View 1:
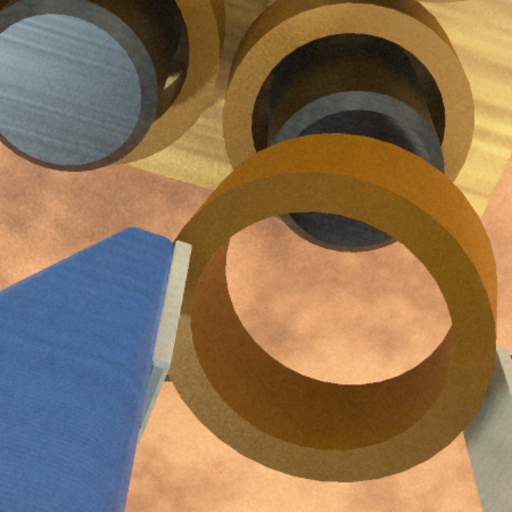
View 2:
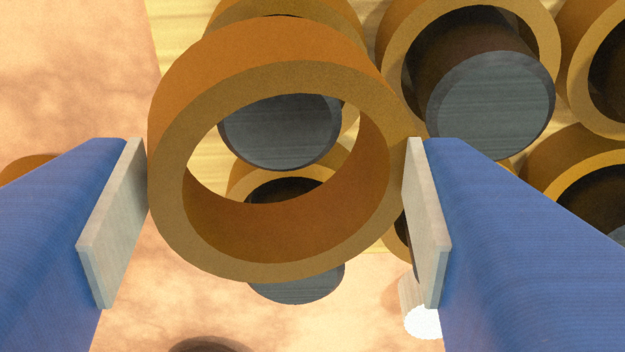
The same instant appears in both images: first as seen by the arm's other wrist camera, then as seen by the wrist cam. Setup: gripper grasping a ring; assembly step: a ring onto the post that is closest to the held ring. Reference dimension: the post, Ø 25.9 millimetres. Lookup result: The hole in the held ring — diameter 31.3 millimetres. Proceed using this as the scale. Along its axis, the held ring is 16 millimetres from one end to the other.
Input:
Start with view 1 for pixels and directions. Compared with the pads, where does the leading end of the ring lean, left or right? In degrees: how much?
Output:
right, 14°
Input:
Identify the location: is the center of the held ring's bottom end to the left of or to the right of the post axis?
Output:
left
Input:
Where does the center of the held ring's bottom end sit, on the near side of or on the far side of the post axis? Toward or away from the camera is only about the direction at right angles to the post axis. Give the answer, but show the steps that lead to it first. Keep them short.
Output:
View 1: leading end at (340, 280), post at (355, 181)
View 2: leading end at (271, 132), post at (278, 124)
Let g be the gap along the axis, d the offset away from view 1's camera, and s the offset to the right in view 1
s ≈ -3.6 mm
In view 1 it looks 12.8 mm out along the axis: 0.44 g + 0.9 d + 0.03 s = 12.8
In view 2 it looks 1.3 mm out along the axis: 0.51 g - 0.7 d + 0.5 s = 1.3
Solving: g = 15.4 mm, d = 6.8 mm
So: far side
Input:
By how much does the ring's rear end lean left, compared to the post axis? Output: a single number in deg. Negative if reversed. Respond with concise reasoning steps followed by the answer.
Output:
Leading end at (340, 280)
10 mm back along its center line: (326, 315)
If it were straight, that would be at (343, 323)
The difference has a component of 15.8 px left
At about 8.15 px/mm, that's 15.8 / 8.15 = 1.9 mm
Its rear end leans asin(1.9 / 10) = 11° that way, so its leading end points right
So: 11
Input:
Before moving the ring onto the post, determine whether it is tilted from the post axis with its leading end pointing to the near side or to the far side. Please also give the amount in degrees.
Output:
far side, 8°
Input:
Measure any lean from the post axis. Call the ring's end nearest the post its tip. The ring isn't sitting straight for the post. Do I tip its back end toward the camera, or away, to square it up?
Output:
Away
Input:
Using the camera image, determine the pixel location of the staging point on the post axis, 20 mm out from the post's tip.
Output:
(365, 251)
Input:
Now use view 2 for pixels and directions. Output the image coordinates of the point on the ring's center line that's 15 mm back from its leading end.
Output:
(289, 185)
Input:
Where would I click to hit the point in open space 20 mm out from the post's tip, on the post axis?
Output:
(272, 184)
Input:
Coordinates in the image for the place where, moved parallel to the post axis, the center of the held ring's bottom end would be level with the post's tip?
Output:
(276, 90)
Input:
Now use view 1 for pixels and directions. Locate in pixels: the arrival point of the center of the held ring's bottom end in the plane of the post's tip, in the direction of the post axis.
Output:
(335, 225)
